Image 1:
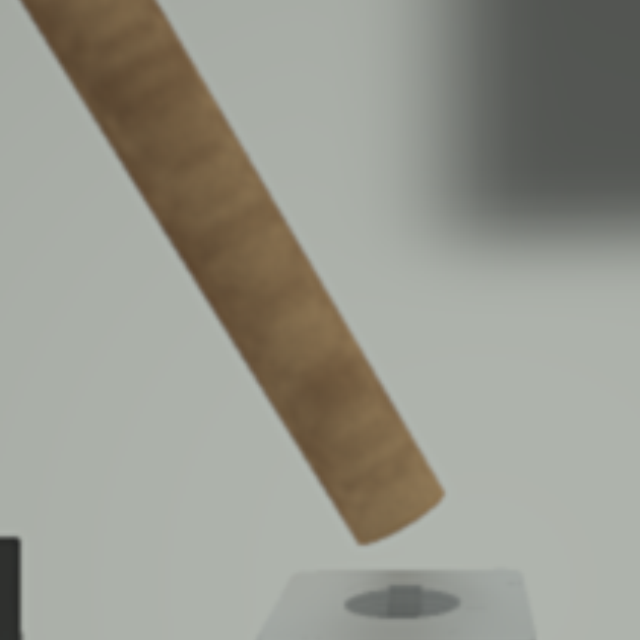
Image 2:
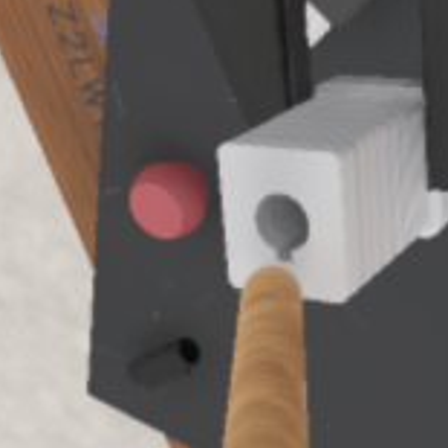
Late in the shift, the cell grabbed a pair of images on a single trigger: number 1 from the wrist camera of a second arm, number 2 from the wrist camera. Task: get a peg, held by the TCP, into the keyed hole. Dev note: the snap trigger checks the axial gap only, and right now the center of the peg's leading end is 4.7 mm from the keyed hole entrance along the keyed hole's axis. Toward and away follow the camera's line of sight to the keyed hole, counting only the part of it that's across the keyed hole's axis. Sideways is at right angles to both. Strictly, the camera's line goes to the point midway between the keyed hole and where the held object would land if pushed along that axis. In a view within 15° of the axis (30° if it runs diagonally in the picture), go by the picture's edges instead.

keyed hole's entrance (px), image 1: [402, 603]
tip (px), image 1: [401, 517]
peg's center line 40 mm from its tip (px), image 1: [100, 18]
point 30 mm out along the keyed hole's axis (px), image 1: [393, 159]
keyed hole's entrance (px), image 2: [281, 223]
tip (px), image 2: [271, 295]
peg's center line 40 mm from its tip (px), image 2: [266, 428]
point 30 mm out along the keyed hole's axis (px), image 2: [150, 312]
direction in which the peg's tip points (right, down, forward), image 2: [-0.04, -0.21, 0.98]
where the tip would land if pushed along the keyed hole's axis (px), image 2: [288, 281]
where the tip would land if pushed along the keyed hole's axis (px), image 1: [402, 575]
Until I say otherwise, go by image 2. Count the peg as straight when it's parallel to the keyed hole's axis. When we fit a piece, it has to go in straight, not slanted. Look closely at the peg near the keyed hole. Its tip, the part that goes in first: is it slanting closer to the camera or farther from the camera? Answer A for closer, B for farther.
B
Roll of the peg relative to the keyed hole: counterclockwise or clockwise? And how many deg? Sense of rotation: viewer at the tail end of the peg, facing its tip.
counterclockwise, 22°
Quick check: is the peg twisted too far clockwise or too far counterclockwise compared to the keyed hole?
counterclockwise
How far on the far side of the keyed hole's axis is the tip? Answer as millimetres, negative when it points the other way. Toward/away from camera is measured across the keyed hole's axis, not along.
5
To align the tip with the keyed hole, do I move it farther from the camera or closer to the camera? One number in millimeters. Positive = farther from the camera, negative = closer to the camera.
-5
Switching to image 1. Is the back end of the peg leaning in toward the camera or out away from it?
toward
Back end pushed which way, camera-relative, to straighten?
Away from the camera.
